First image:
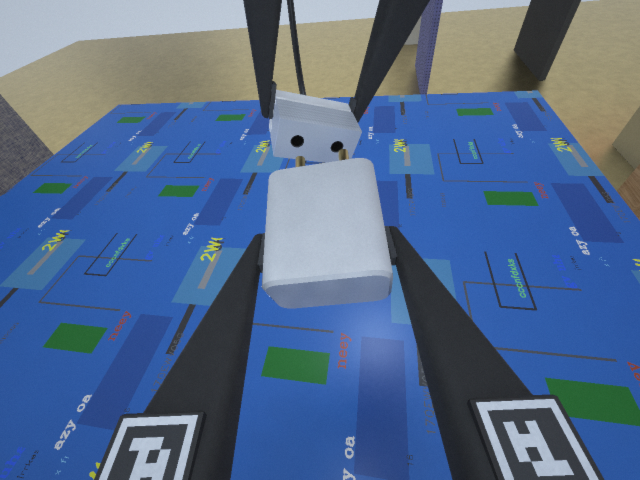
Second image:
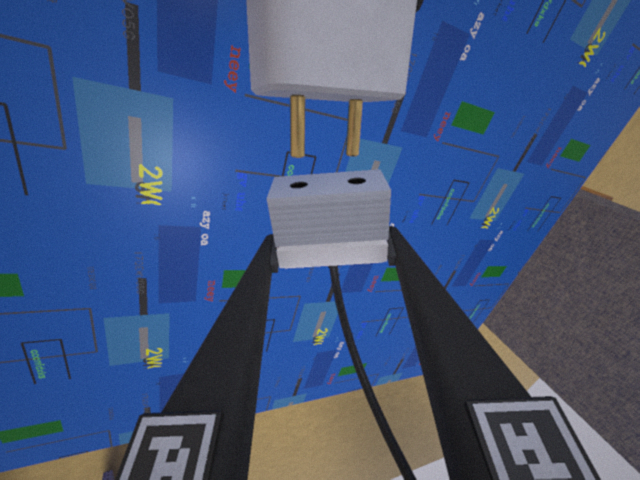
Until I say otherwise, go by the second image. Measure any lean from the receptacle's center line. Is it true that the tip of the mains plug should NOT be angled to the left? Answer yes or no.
yes

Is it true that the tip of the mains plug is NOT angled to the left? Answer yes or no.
no

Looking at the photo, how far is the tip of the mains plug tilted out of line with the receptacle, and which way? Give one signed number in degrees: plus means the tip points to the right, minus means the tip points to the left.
-6°

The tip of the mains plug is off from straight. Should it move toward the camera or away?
away

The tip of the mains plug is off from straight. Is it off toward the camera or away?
toward
